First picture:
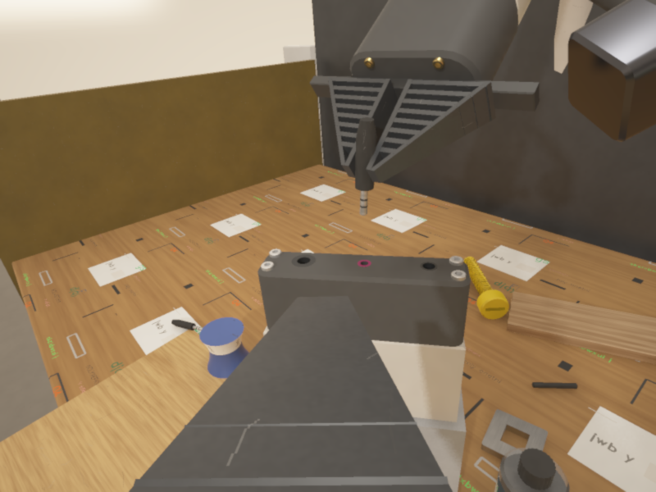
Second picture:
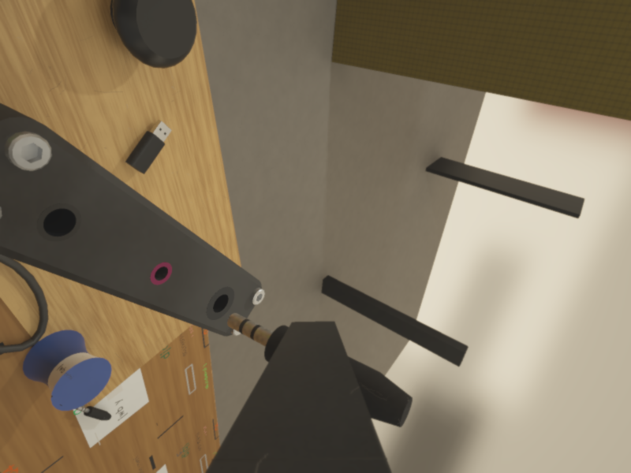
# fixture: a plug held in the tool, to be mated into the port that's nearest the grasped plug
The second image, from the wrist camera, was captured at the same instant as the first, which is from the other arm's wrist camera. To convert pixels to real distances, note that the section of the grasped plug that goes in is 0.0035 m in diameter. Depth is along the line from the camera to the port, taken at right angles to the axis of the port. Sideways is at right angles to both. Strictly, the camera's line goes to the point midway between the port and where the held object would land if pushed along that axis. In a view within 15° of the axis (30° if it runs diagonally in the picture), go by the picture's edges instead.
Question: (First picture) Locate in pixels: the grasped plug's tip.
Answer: (363, 214)

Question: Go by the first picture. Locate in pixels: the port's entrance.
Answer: (364, 263)

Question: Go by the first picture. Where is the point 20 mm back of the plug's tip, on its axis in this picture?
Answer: (364, 174)

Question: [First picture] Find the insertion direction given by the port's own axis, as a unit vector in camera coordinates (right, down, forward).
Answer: [0.07, 0.88, 0.48]

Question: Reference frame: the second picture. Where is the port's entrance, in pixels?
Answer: (161, 273)

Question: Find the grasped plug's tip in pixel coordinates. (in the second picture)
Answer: (231, 319)

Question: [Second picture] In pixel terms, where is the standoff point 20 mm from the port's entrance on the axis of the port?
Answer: (212, 307)

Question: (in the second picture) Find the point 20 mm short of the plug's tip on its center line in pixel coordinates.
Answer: (299, 355)

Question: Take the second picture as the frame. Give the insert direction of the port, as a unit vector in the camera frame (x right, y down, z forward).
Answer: [-0.81, -0.37, 0.46]

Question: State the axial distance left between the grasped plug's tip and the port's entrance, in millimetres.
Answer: 27

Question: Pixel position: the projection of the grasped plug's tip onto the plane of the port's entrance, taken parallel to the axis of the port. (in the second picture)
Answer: (161, 272)

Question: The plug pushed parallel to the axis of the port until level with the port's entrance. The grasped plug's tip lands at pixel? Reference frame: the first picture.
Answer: (364, 263)

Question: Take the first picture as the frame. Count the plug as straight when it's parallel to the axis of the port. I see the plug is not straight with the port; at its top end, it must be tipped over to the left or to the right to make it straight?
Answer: It must be tipped to the left.

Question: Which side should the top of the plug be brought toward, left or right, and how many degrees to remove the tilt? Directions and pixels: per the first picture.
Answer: Left, 3°

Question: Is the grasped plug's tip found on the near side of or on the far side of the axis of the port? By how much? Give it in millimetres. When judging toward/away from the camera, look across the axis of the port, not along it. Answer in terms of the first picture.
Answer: 0 mm

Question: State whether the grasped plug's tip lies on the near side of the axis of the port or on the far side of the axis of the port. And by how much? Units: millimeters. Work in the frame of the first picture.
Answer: 0 mm

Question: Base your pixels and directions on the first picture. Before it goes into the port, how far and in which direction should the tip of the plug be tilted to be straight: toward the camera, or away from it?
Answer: 5° toward the camera

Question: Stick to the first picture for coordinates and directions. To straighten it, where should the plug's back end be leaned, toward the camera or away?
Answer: It should be leaned away from the camera.

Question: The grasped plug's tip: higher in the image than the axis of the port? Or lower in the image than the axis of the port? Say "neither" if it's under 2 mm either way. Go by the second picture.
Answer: neither
